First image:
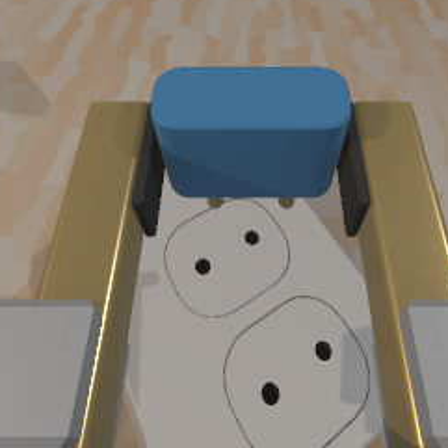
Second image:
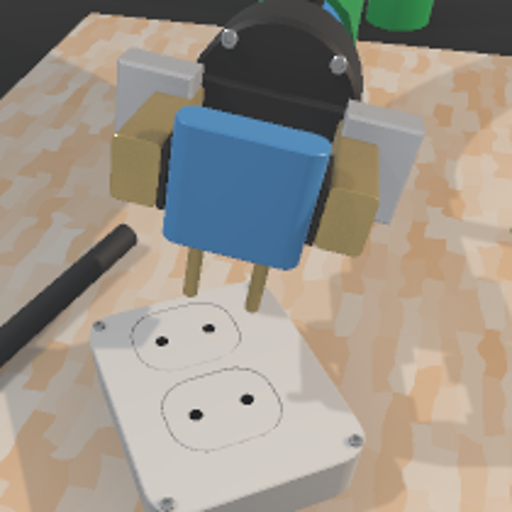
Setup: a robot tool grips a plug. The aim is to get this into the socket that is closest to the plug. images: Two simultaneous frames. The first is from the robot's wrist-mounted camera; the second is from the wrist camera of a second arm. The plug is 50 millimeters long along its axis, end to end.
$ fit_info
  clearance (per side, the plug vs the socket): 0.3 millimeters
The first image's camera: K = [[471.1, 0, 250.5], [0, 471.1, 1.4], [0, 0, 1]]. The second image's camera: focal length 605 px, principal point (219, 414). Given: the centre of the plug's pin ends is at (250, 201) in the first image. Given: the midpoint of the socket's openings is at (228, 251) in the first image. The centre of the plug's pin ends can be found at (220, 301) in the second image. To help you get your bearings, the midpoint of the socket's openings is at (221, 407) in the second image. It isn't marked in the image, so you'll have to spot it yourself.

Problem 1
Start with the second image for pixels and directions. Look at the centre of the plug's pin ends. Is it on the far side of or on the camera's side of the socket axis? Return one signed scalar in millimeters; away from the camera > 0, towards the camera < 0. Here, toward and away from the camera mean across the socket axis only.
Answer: +7.1
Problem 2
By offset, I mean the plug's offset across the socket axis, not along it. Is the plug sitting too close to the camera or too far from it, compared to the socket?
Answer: Too far
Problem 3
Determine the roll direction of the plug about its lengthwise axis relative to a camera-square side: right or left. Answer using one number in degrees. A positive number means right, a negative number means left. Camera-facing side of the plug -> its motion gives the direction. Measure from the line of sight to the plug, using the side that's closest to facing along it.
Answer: -4
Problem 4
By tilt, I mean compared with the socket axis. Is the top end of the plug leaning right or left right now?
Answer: Right
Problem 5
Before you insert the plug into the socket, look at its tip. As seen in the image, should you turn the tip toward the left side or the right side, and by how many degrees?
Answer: The right side, 9 degrees
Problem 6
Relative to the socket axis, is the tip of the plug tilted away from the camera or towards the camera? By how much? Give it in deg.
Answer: Towards, 7°
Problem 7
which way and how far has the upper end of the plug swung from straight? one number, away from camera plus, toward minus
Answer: +7°
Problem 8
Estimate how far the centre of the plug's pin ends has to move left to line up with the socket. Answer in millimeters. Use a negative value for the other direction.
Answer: -0.6
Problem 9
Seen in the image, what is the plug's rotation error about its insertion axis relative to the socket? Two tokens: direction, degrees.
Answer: clockwise 33
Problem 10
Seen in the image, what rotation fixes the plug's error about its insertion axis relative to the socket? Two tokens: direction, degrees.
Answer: anticlockwise 33
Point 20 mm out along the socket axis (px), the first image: (235, 219)
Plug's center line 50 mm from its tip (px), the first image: (250, 95)
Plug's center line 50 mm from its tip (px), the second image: (254, 129)
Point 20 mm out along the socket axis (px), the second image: (222, 368)
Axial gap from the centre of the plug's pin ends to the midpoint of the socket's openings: 41.4 mm
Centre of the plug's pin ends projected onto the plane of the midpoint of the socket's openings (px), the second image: (220, 391)
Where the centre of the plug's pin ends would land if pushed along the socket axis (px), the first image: (233, 273)
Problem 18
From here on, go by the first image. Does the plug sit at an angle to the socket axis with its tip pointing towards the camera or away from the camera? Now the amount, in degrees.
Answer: Away, 10°
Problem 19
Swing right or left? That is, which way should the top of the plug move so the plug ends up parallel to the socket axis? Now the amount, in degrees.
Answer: Right, 6°
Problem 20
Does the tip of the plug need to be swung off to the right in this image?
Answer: No.
